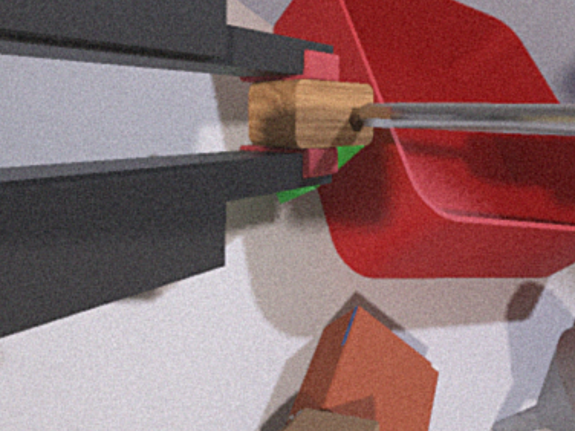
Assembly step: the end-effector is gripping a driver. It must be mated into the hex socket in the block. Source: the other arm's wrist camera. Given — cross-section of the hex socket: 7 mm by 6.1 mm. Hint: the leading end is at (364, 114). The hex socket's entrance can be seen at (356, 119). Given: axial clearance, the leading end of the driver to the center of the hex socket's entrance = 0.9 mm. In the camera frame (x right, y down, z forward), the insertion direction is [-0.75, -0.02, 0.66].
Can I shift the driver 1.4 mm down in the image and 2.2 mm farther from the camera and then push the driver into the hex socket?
Not yet. That move goes the wrong way. Turn the driver 17 degrees clockwise, as seen from its back end. Move the driver 1.4 mm down in the image and 2.2 mm closer to the camera. Then push it straight in.
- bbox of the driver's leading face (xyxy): [357, 103, 371, 125]
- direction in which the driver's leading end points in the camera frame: [-0.77, -0.03, 0.64]
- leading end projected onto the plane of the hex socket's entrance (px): (361, 114)
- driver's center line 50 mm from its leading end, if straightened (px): (561, 116)
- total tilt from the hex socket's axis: 1 degree
